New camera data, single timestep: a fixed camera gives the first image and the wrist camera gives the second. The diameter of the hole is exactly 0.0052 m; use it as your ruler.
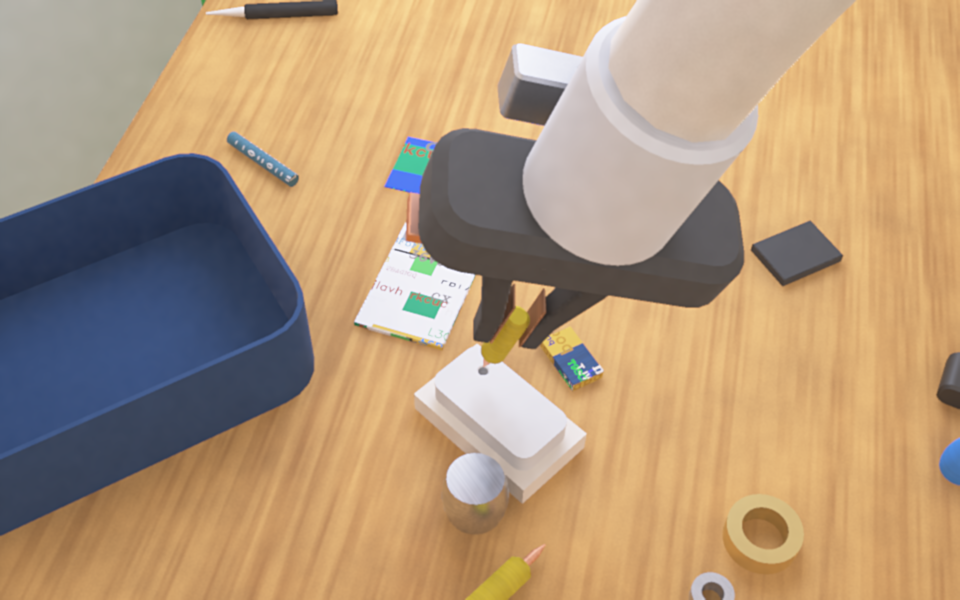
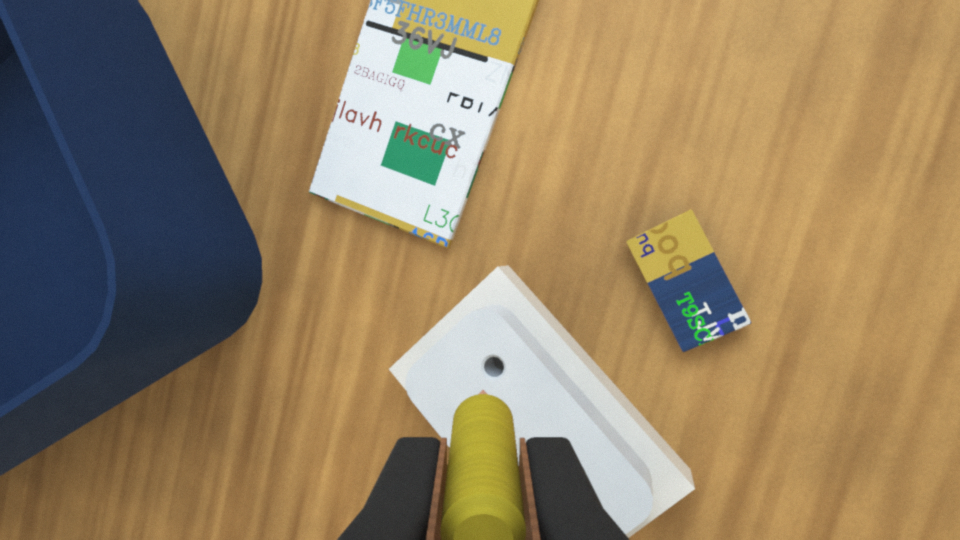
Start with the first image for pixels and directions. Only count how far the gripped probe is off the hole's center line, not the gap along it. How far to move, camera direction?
3.8 mm away from the camera.

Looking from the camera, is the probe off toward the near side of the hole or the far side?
Near side

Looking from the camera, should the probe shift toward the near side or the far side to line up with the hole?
Far side

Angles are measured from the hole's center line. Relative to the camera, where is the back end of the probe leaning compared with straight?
Toward the camera

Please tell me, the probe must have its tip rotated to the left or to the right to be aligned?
To the right.
